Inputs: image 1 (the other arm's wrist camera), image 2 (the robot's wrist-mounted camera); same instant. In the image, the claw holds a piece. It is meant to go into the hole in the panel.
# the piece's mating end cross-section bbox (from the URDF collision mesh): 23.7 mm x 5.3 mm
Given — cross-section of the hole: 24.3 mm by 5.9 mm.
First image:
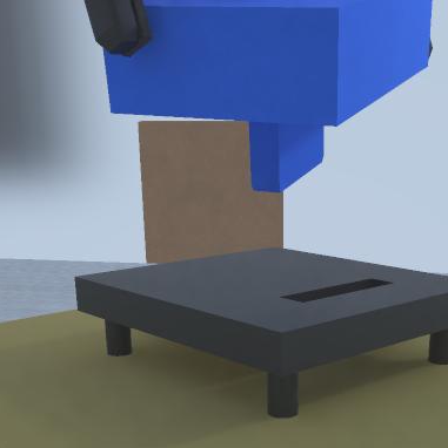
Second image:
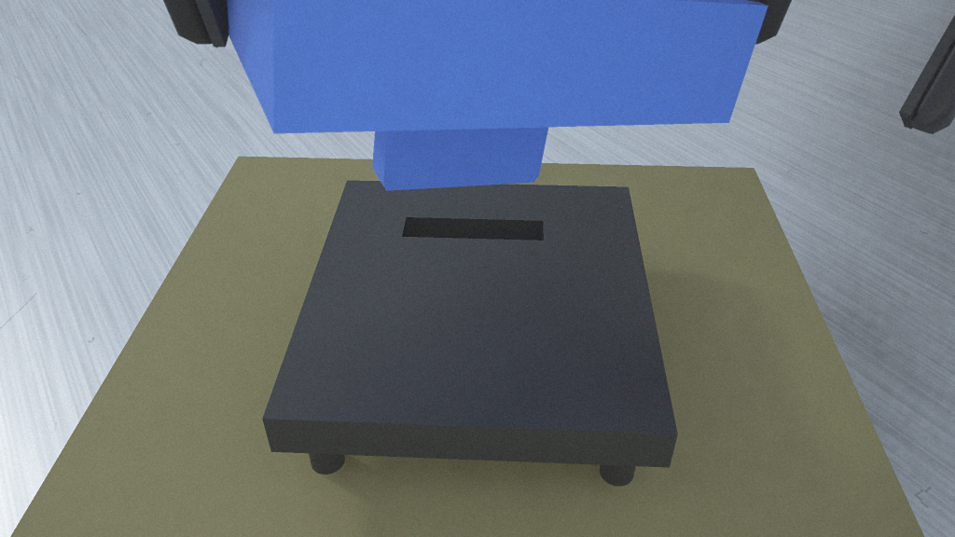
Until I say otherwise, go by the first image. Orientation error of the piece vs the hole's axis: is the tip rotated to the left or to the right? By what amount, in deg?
1 degree right
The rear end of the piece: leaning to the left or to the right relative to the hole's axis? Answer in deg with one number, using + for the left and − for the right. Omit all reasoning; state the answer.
1
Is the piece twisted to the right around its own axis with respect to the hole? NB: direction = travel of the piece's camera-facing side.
Yes
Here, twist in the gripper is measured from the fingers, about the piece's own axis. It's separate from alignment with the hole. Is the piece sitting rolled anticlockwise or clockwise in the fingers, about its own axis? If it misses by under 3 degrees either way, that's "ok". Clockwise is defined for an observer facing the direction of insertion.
Anticlockwise
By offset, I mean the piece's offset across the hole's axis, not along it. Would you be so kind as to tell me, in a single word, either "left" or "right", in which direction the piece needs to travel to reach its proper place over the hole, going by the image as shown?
right
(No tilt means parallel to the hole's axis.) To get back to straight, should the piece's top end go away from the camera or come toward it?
Away
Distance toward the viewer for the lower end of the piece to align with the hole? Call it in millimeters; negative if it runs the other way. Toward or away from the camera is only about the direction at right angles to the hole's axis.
11
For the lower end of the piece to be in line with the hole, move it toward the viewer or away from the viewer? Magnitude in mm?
11 mm toward
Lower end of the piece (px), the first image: [289, 175]
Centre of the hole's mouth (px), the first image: [339, 289]
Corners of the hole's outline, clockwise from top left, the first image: [279, 297], [371, 278], [395, 282], [303, 302]
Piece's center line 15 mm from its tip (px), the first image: [288, 89]
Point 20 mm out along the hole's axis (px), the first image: [342, 174]
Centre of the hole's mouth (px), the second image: [473, 228]
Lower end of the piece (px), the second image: [456, 178]
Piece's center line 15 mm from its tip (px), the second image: [470, 76]
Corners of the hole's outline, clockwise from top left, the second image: [406, 217], [543, 220], [543, 240], [401, 236]
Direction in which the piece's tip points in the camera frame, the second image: [-0.14, 0.84, 0.52]
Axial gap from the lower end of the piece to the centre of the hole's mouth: 19 mm
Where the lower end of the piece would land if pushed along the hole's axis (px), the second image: [459, 281]
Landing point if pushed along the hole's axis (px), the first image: [289, 277]
